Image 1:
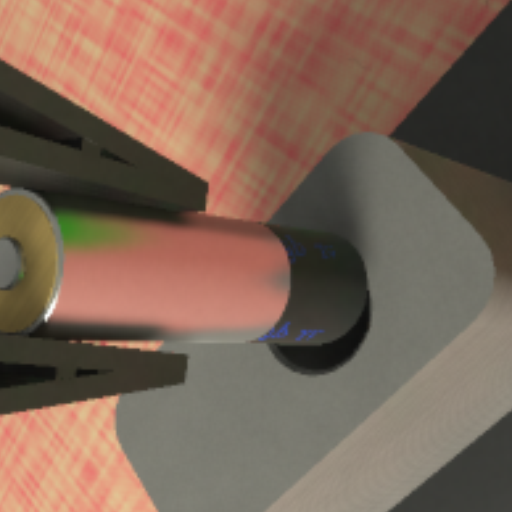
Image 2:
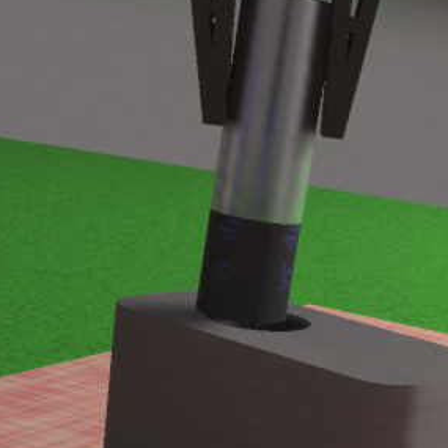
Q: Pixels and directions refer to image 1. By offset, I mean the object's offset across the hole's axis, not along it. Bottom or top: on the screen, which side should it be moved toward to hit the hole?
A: bottom
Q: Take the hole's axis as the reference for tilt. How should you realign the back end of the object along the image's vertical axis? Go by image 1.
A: Tilt it up
